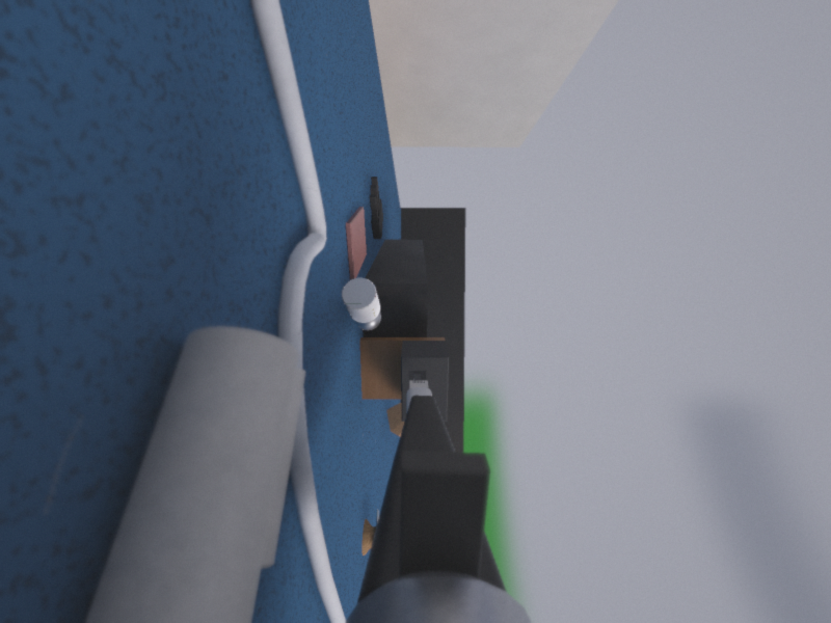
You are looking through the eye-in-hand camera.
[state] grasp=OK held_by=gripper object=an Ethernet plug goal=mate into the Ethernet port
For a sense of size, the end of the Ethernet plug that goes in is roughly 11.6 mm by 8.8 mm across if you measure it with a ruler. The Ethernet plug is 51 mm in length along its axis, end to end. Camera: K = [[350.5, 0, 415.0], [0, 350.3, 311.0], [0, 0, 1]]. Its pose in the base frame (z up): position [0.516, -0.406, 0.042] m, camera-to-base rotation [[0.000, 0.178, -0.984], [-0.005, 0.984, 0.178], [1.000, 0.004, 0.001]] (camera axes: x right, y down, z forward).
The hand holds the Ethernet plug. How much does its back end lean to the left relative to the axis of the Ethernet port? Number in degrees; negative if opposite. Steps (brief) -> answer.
Tip at (418, 385)
10 mm back along its center line: (418, 392)
If it were straight, that would be at (418, 392)
The difference has a component of 0.3 px to the right
At about 1.6 px/mm, that's 0.3 / 1.6 = 0.2 mm
Its back end leans asin(0.2 / 10) = 1° that way, so its tip points to the left
So: -1
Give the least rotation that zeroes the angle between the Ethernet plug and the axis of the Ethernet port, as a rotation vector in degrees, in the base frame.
[0, 1, 1]
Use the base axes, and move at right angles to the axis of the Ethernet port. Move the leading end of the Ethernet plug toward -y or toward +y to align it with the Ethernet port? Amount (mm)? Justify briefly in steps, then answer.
Move to the right ≈ -0.5 mm, along [0.00, -0.02, 1.00]
Move away from the viewer ≈ -2.2 mm, along [-0.08, 1.00, 0.02]
y: -0.5 × -0.02 + -2.2 × 1.0 = -2.2 mm
So: -y, 2.2 mm
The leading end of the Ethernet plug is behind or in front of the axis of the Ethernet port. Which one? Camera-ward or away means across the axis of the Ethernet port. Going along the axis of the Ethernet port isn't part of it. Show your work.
Tip at (418, 385), Ethernet port at (417, 375)
Gap along the axis ≈ 10.1 mm
Pushed straight in, it lands at (418, 378)
Its miss has a component of 2.9 px away from the viewer
Scale that way ≈ 1.35 px/mm
Offset = 2.9 / 1.35 = 2.1 mm
So: Behind
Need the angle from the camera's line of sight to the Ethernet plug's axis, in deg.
26°
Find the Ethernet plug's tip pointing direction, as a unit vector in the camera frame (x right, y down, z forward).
[-0.02, -0.24, 0.97]
